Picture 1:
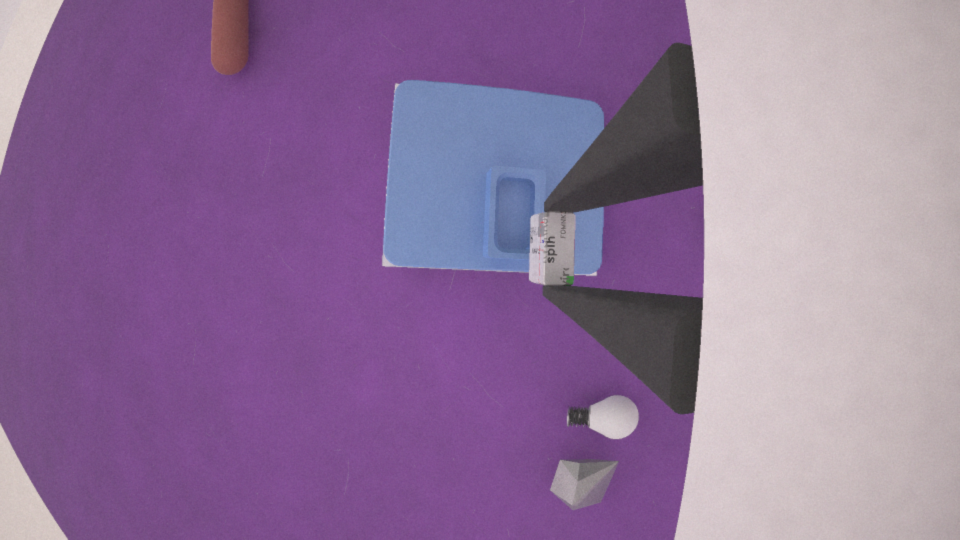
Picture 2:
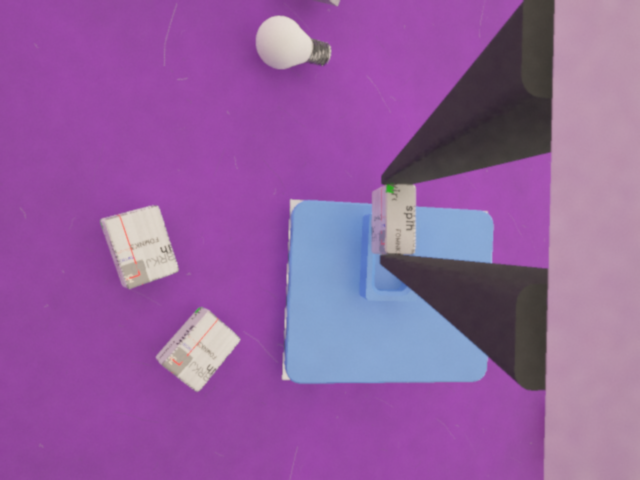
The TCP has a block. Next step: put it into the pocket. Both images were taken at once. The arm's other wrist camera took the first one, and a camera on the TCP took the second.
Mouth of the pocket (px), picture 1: [517, 212]
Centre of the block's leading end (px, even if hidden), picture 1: [543, 248]
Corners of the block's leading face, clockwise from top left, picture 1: [531, 215], [557, 217], [555, 281], [529, 280]
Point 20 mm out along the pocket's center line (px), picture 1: [529, 207]
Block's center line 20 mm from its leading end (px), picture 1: [558, 248]
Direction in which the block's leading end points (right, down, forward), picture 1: [-0.17, -0.04, 0.98]
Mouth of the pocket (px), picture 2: [393, 257]
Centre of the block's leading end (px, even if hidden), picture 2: [385, 222]
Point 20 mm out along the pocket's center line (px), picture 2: [408, 260]
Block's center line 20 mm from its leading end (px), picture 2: [399, 219]
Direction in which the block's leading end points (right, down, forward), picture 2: [-0.17, 0.03, 0.99]
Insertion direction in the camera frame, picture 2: [-0.17, -0.01, 0.99]
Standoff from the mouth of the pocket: 13.0 mm
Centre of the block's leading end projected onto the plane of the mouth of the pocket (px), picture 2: [376, 223]
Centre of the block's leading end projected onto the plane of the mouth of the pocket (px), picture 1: [535, 249]
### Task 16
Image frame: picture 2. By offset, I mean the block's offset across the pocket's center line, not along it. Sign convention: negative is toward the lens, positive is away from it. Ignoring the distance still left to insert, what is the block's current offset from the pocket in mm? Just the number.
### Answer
-9.2
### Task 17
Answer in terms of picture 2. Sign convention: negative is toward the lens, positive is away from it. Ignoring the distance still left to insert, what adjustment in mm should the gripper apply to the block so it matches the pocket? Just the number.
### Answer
9.2
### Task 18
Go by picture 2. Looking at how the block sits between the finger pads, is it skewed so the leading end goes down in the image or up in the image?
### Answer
Down
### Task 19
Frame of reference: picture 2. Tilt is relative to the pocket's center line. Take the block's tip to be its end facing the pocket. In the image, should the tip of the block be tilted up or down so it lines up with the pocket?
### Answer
up
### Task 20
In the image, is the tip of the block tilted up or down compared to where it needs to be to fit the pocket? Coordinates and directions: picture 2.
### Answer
down
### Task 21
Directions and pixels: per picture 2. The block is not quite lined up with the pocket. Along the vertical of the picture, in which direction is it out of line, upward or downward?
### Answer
Upward
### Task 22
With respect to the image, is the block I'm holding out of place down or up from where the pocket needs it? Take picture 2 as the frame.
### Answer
up
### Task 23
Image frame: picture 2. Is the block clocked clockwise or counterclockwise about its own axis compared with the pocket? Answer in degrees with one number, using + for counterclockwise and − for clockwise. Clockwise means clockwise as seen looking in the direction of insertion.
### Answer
1
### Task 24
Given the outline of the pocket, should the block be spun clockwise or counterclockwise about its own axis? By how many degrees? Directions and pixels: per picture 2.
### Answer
Clockwise, 1°
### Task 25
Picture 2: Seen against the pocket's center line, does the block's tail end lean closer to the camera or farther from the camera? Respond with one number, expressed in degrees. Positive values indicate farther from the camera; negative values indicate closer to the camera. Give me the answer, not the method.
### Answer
0
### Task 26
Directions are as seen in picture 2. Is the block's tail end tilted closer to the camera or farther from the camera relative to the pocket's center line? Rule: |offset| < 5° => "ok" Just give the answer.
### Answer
ok
